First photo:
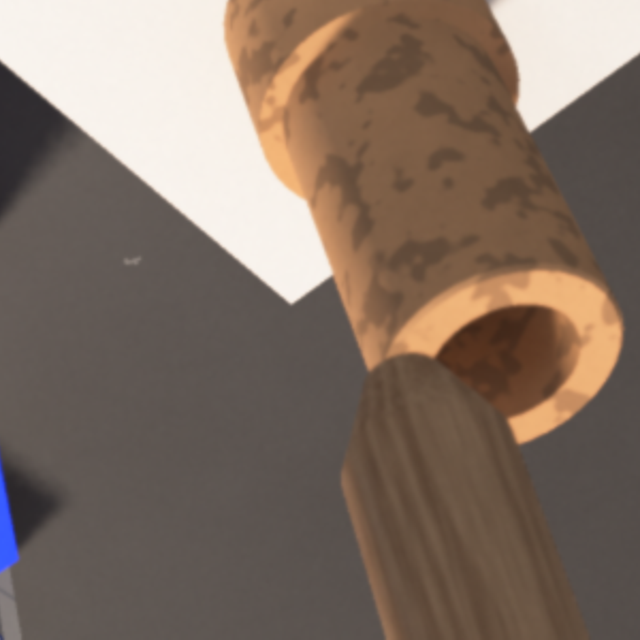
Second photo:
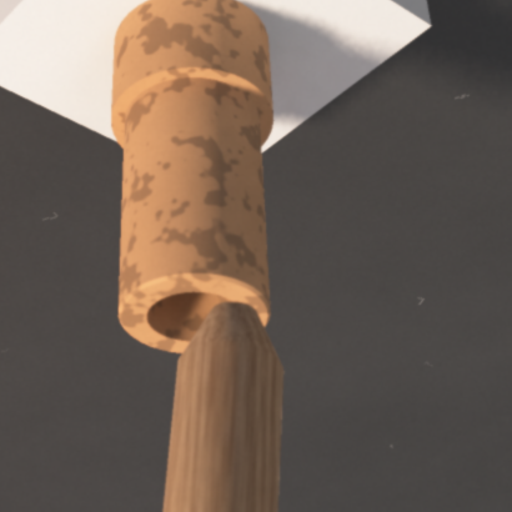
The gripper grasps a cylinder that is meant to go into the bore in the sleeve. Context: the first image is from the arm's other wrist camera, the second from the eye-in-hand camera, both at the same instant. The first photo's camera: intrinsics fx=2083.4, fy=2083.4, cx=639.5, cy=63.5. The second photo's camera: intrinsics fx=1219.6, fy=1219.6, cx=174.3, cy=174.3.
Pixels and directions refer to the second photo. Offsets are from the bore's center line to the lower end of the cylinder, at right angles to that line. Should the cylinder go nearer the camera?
No

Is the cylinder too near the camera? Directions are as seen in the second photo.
Yes

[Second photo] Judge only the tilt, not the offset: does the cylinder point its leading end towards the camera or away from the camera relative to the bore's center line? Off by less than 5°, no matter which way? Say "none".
none

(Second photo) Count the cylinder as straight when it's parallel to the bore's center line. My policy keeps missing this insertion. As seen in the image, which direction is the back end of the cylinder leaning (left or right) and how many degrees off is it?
Left, 5 degrees
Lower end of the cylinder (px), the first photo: (401, 378)
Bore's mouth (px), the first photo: (505, 364)
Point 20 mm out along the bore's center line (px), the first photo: (592, 561)
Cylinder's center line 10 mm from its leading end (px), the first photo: (438, 490)
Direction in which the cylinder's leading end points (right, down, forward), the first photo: [-0.33, -0.65, 0.68]
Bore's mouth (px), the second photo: (194, 317)
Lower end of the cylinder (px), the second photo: (234, 313)
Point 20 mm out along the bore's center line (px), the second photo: (196, 462)
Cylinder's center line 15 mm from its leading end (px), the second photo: (226, 430)
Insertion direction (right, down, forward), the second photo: [0.00, -0.79, 0.61]
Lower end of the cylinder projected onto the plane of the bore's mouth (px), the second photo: (232, 266)
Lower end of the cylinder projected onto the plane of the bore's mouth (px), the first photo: (377, 315)

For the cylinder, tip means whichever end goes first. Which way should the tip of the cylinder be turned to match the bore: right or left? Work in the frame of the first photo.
Left

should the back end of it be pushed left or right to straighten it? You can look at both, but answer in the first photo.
right

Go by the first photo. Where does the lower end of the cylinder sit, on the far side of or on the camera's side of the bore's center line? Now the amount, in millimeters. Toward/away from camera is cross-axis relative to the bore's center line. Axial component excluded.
10 mm to the camera's side

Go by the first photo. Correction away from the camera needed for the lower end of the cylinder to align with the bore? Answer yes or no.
Yes
